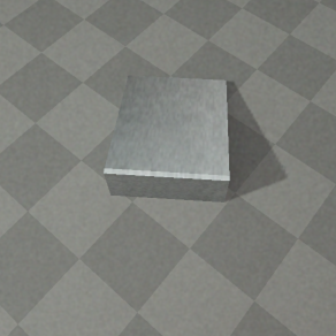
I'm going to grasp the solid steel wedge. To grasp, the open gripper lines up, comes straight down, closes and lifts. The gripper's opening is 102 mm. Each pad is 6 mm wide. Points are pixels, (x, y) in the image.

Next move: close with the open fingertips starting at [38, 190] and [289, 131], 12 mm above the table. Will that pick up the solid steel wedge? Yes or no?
Yes
